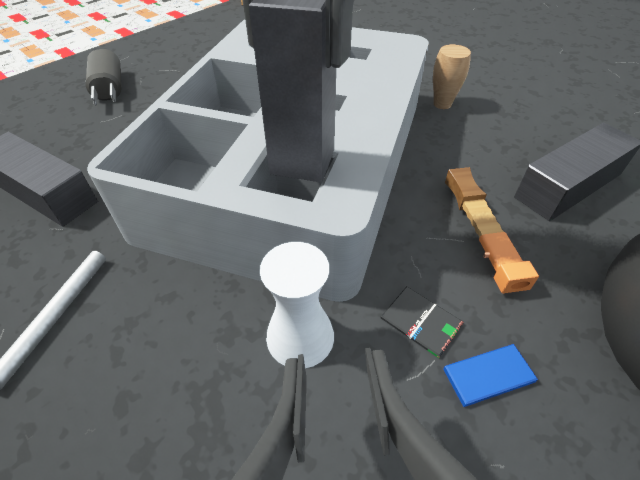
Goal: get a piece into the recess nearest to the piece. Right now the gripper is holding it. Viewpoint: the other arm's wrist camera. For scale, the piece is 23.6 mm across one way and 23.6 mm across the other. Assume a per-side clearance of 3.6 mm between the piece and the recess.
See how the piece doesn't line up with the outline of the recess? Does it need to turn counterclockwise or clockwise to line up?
clockwise
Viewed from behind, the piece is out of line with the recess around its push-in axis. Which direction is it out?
Counterclockwise
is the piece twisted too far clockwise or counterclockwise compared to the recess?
counterclockwise
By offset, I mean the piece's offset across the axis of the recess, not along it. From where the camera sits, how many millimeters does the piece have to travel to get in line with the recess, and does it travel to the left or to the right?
5.6 mm, to the left
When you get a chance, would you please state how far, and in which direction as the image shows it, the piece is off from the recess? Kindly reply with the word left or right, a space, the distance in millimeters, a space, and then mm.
right 5.6 mm
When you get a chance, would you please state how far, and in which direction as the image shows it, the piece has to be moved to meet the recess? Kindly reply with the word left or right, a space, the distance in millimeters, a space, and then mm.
left 5.6 mm
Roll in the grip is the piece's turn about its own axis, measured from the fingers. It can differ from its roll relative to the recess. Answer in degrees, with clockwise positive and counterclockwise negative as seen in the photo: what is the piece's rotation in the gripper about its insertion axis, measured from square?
-13°
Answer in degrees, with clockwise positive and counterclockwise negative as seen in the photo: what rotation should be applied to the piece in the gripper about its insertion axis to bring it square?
+13°
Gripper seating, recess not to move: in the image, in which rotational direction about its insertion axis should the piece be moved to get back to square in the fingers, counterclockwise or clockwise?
Clockwise
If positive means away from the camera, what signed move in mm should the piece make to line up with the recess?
-2.6 mm
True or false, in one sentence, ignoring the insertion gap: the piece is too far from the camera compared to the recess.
True, it is too far from the camera.
